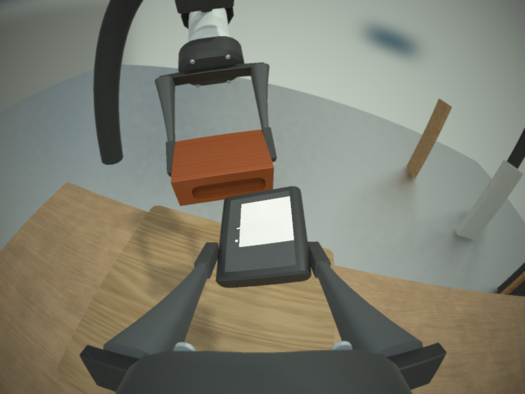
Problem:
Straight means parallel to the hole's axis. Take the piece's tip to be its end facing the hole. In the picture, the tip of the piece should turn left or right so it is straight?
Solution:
left
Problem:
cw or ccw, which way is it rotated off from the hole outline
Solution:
ccw
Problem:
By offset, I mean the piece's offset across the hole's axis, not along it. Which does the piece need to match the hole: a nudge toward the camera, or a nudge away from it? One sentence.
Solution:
It needs a nudge away from the camera.
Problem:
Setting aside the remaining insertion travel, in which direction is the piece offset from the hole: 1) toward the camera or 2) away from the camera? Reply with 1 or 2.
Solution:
1
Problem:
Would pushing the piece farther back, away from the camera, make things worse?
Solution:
No
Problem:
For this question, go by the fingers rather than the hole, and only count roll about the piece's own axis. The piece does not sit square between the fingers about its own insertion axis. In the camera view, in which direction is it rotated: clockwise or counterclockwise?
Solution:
Counterclockwise
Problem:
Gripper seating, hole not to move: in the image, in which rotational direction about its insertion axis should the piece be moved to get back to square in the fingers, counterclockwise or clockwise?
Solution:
Clockwise
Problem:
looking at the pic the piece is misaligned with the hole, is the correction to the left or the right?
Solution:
to the left
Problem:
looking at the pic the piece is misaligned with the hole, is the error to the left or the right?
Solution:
to the right
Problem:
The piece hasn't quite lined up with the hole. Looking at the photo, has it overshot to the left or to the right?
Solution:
It has overshot to the right.
